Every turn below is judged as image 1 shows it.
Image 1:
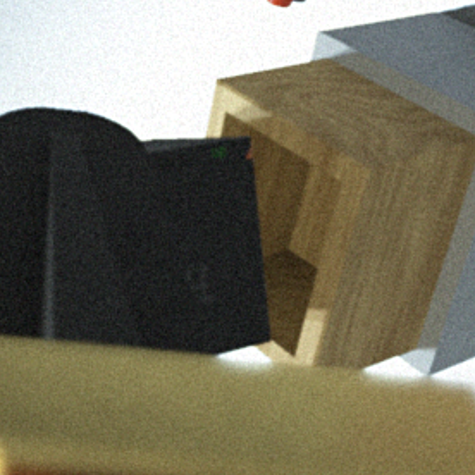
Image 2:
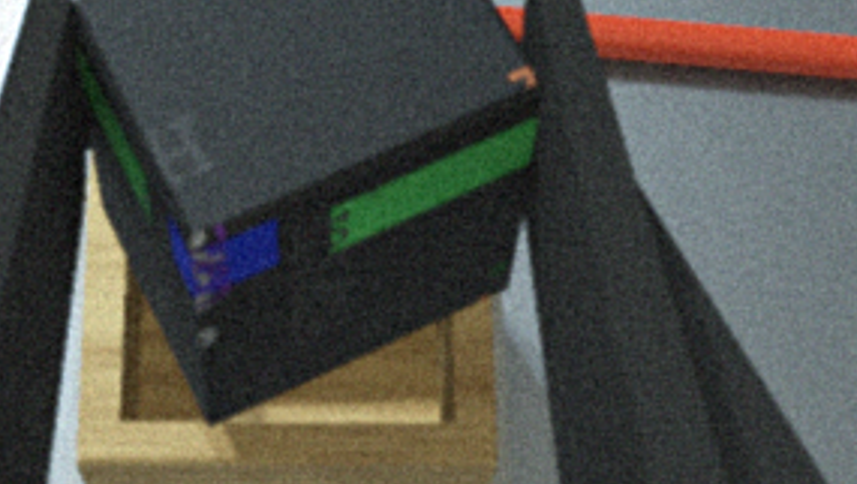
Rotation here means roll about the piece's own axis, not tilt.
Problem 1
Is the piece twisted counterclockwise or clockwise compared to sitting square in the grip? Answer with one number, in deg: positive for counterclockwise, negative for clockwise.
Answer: 26
